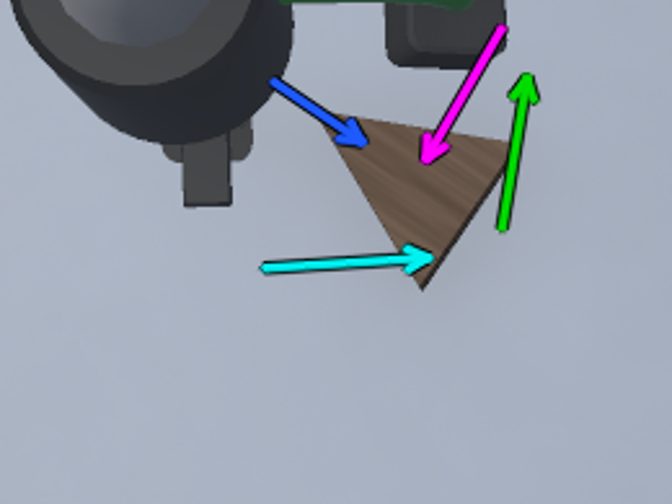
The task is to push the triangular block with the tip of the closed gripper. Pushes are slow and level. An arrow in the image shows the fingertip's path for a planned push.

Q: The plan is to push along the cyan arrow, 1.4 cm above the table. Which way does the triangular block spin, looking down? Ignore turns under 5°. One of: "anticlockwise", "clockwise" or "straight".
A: anticlockwise
